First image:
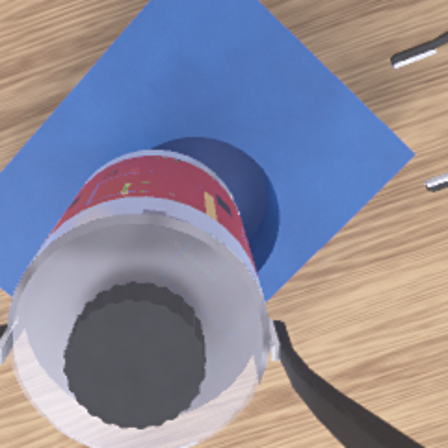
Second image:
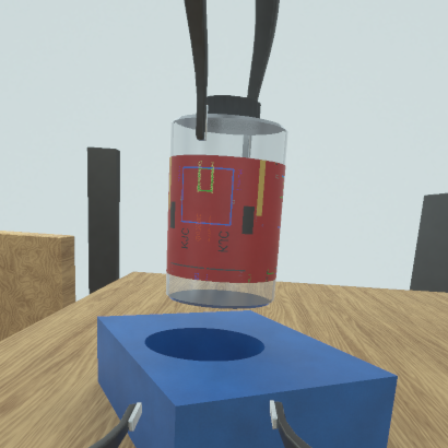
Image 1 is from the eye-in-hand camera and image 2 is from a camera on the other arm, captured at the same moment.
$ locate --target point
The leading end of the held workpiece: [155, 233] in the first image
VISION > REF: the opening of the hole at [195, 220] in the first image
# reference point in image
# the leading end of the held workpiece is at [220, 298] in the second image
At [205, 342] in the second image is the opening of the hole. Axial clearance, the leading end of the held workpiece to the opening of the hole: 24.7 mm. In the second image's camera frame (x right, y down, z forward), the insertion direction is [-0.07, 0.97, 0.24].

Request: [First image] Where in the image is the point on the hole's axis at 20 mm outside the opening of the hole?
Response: [195, 233]
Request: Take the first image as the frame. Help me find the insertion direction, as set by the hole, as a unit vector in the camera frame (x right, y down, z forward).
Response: [-0.01, -0.25, 0.97]
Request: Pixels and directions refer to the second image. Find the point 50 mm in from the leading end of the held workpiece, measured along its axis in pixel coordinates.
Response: [225, 214]
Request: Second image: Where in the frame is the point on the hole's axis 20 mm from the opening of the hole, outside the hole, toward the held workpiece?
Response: [207, 309]
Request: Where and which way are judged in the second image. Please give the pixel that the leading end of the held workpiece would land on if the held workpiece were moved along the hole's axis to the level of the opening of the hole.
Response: [218, 337]
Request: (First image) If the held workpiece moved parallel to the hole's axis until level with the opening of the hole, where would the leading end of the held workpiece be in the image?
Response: [158, 217]
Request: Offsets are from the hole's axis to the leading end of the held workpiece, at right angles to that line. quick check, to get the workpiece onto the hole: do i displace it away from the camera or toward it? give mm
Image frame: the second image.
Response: toward the camera, 13.8 mm
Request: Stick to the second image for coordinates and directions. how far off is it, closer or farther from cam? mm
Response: farther, 13.8 mm
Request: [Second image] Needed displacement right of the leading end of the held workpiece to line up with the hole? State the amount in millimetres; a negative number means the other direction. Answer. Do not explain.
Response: -7.5
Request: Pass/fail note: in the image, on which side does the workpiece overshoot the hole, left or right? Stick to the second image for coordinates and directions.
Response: Right
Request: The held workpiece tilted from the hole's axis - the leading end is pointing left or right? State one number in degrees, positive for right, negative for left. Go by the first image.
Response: 0
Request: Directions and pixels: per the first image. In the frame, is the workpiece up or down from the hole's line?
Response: It's up from the line in the frame.
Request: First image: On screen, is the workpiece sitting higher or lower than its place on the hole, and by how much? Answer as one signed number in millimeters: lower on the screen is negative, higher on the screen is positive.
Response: +1.6 mm
